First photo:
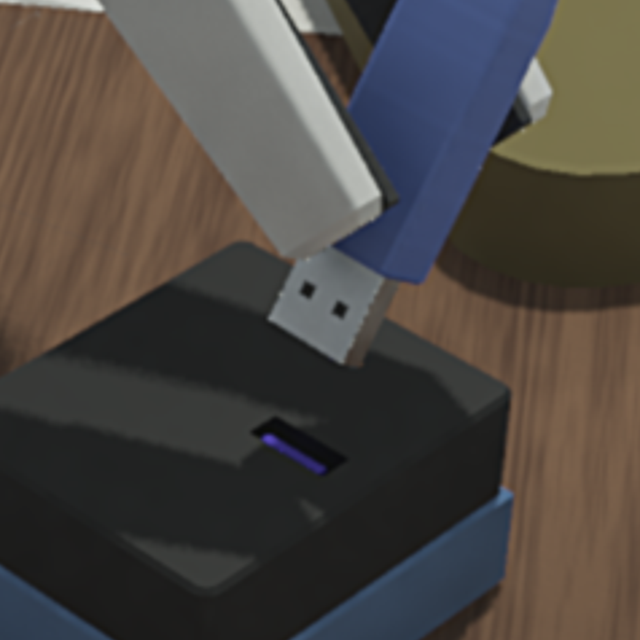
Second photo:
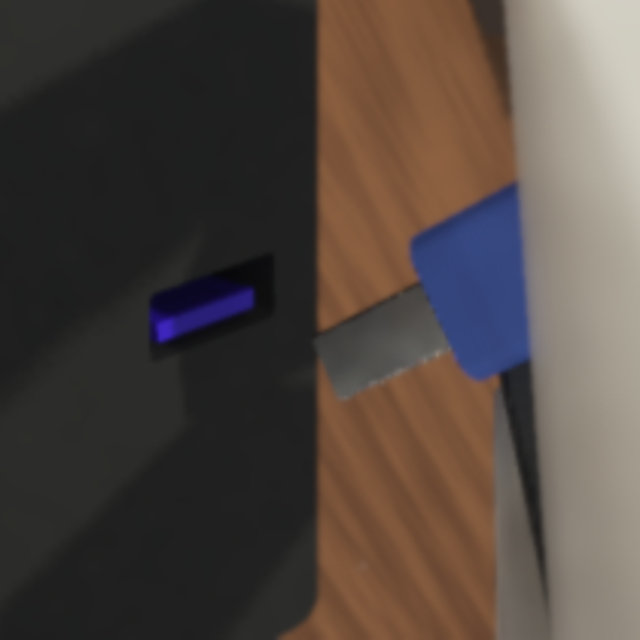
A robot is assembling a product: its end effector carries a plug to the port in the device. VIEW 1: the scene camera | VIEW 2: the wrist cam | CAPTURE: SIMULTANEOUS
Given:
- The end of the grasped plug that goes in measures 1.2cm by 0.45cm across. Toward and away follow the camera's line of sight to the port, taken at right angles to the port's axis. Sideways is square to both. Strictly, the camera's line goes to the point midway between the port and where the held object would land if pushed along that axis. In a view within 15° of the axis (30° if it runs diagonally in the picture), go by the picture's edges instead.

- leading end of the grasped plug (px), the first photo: [313, 344]
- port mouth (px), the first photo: [299, 445]
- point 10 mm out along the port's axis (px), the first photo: [302, 380]
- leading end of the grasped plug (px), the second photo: [380, 344]
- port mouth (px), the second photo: [214, 305]
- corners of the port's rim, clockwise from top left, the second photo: [149, 294], [274, 250], [275, 316], [150, 364]
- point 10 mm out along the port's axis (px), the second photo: [316, 340]
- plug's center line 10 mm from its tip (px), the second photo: [483, 293]
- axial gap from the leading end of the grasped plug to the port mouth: 15 mm
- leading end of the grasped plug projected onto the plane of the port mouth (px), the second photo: [219, 291]
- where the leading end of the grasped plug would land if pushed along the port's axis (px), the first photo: [307, 444]
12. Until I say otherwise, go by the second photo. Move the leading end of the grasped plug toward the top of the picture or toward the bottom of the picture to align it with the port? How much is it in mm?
down, 1 mm
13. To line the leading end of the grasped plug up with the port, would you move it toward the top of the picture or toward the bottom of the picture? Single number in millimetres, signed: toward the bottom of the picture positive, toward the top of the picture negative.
+1
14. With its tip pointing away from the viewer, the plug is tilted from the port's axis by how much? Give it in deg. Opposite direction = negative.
+15.2
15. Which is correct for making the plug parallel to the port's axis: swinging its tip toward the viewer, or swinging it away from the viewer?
toward
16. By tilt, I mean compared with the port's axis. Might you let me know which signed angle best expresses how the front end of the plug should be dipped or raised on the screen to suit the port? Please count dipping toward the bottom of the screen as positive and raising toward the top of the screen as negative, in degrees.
-30.2°
